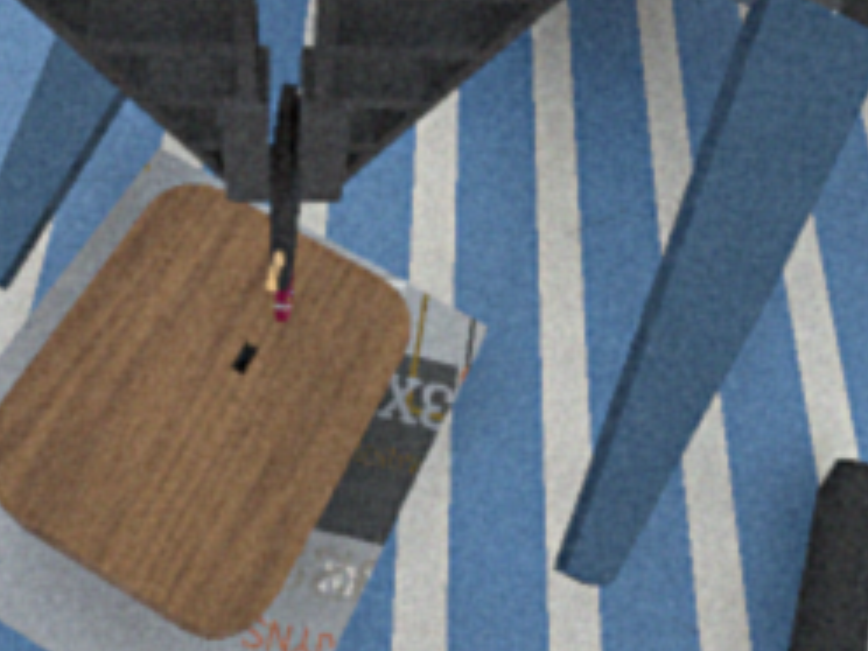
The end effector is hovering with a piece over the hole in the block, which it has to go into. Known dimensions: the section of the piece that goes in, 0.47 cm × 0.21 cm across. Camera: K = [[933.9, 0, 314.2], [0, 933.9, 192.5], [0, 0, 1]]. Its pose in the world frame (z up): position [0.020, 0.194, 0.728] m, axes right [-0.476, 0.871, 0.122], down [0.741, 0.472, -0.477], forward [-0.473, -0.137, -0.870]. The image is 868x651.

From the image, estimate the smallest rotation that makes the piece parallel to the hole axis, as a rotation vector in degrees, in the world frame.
[-6, 0, 0]
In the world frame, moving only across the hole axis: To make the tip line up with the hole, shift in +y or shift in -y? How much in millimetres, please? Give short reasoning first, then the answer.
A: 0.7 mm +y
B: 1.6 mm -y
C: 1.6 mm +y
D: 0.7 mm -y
Move right ≈ -4.6 mm, along [-0.32, 0.95, 0.00]
Move away from the camera ≈ -8.7 mm, along [-0.95, -0.32, 0.00]
y: -4.6 × 0.95 + -8.7 × -0.32 = -1.6 mm
So: B
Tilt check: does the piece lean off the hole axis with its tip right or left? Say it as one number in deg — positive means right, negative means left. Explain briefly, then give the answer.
Tip at [283, 309]
50 mm back along its center line: [286, 133]
If it were straight, that would be at [323, 155]
The difference has a component of 40.4 px left
At about 8.36 px/mm, that's 40.4 / 8.36 = 4.8 mm
Its top leans asin(4.8 / 50) = 6° that way, so its tip points right
So: 6
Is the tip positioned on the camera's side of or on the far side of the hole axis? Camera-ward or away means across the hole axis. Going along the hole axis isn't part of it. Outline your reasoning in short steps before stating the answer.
Tip at [283, 309], hole at [244, 358]
Gap along the axis ≈ 2.5 mm
Pushed straight in, it lands at [282, 315]
Its miss has a component of 49.9 px away from the camera
Scale that way ≈ 5.74 px/mm
Offset = 49.9 / 5.74 = 8.7 mm
So: far side
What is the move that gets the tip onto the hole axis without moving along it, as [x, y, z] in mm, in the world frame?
[9.7, -1.6, 0.0]
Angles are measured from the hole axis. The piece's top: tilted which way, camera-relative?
Away from the camera.
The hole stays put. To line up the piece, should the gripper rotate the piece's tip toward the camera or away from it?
Rotate the tip 2° away from the camera.
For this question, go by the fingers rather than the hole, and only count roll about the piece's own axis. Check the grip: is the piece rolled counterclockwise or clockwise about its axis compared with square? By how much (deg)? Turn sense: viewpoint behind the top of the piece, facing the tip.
Can't tell exactly from this view: probably between 36 deg clockwise and 6 deg clockwise. I'd look again from closer, or from another side.
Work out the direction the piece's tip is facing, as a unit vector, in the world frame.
[0.01, 0.10, -0.99]
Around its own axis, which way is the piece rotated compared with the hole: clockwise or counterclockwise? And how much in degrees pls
Hard to tell from this view: probably between 11 deg counterclockwise and 41 deg counterclockwise. A closer look or another angle would help.
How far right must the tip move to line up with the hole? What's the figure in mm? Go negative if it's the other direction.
-4.6
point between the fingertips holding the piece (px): [284, 173]
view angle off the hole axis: 19 deg
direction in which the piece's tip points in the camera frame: [-0.03, 0.53, 0.85]
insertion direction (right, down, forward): [-0.12, 0.48, 0.87]
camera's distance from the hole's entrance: 15.5 cm
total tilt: 6 deg
